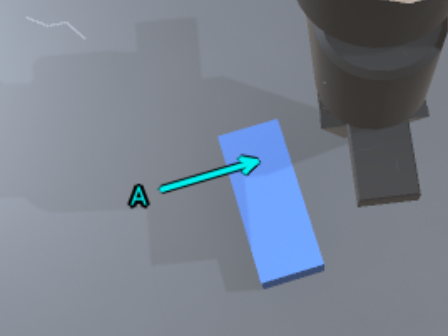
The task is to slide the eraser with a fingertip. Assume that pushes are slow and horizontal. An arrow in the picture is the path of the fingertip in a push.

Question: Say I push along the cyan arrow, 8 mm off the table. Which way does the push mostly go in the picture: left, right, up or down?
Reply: right

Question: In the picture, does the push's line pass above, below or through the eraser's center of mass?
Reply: Above it

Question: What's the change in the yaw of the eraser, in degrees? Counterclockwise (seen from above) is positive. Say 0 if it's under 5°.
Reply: -28
